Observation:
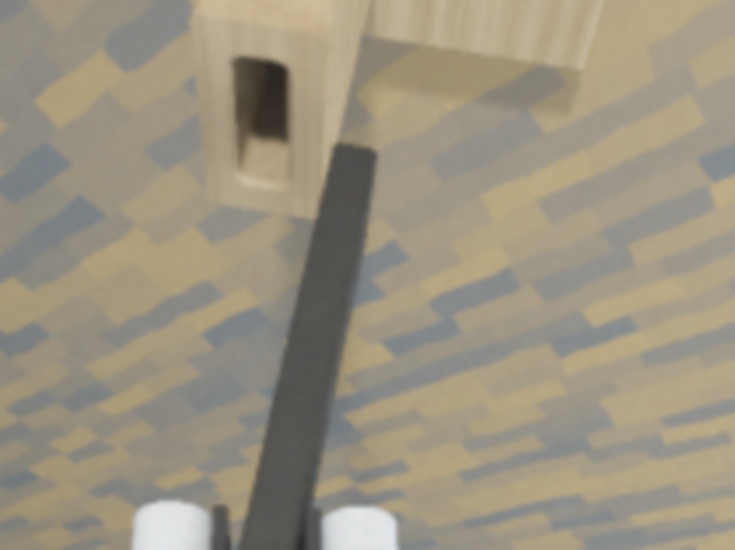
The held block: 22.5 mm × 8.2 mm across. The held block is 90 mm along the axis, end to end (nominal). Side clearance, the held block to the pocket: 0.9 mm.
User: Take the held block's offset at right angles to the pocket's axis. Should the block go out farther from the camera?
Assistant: No

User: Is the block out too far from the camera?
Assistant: Yes

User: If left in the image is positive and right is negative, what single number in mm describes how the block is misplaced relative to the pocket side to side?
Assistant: -18.8 mm
